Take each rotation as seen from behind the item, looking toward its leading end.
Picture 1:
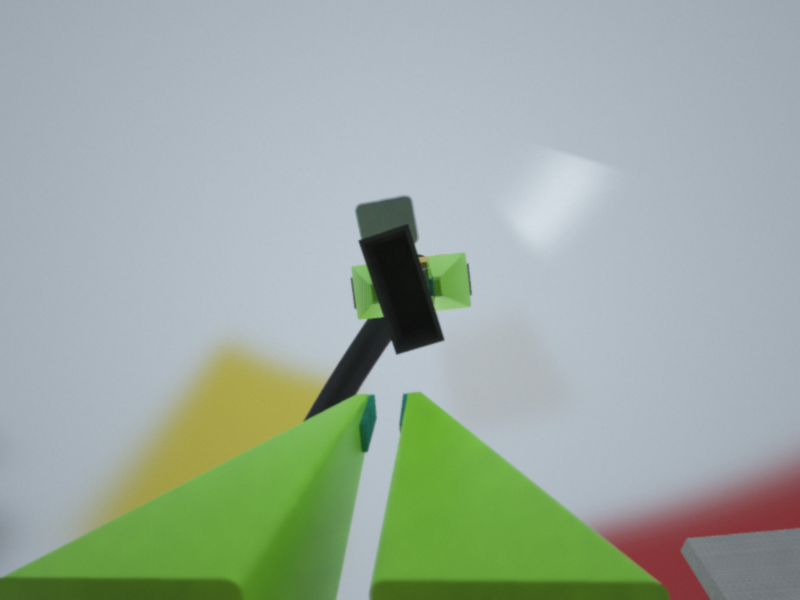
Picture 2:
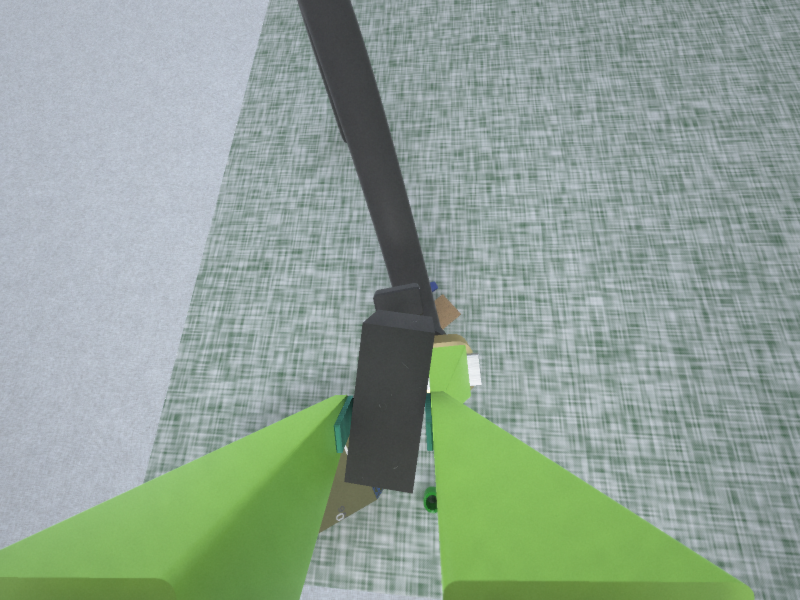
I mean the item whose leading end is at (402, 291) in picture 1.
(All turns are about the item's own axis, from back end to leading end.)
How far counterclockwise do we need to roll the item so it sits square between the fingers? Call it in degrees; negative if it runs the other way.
11
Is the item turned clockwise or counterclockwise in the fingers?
clockwise
